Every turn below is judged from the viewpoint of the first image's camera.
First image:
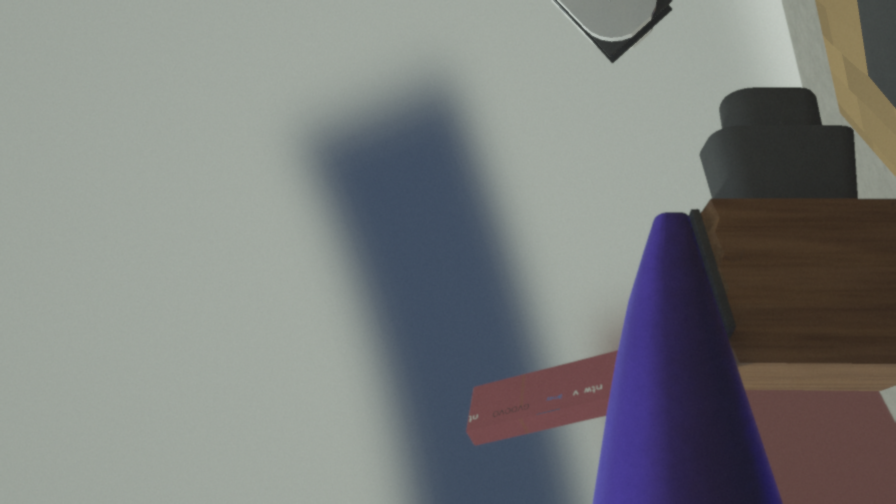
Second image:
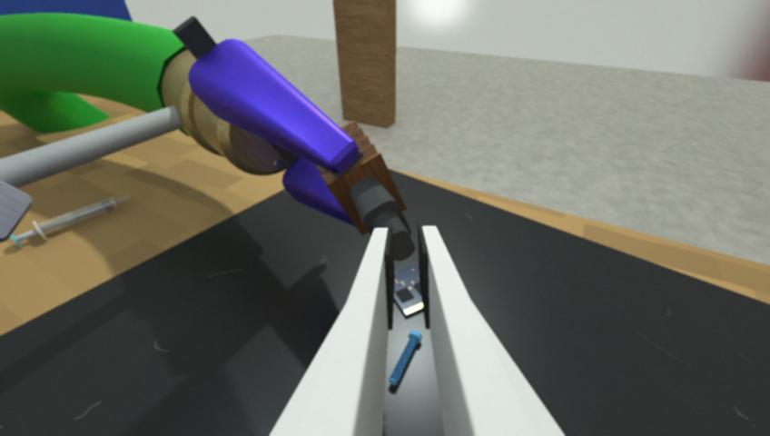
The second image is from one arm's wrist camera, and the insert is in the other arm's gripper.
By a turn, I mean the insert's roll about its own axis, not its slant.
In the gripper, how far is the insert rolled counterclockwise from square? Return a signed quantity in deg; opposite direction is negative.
1.8
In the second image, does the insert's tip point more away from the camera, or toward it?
Toward
